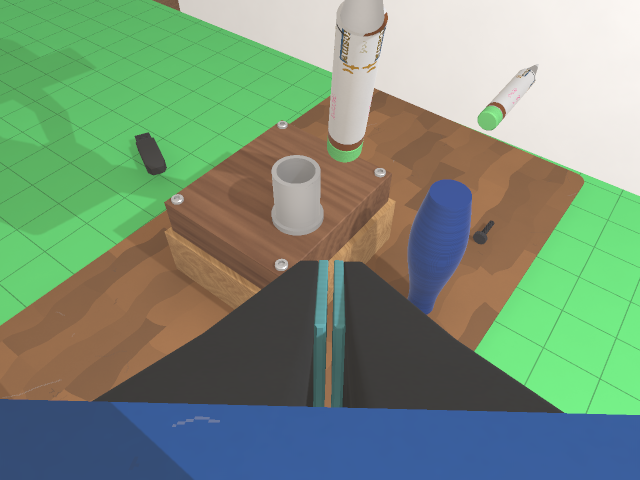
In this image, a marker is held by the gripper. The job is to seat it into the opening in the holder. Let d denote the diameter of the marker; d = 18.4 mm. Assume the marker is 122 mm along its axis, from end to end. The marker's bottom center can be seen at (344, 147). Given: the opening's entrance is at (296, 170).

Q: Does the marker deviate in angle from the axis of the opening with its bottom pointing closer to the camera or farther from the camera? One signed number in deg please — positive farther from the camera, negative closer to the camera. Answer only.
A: 22
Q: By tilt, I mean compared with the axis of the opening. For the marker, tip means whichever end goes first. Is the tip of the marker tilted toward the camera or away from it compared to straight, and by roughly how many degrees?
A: Away from the camera, 22°
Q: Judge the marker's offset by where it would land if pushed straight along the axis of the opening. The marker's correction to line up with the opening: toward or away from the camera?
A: Toward
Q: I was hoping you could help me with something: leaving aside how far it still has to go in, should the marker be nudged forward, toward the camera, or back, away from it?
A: forward
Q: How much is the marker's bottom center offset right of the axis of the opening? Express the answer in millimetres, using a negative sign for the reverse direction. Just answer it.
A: 24.8
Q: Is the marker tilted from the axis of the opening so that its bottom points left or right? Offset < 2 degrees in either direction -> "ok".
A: ok
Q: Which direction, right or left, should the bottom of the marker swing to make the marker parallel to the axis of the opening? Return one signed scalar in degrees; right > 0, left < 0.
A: 1
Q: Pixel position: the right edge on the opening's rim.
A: (315, 170)
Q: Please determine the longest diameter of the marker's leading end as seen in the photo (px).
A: 31
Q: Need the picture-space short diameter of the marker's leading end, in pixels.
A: 27
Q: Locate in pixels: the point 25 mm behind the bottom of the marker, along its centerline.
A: (347, 120)
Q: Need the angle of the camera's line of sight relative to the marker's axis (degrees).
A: 31
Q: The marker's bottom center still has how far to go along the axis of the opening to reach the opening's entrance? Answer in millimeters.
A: 3.2 mm
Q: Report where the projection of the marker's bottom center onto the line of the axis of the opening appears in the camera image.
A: (295, 165)
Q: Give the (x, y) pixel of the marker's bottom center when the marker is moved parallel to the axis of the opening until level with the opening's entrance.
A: (343, 152)
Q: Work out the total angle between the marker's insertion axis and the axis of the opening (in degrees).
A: 22
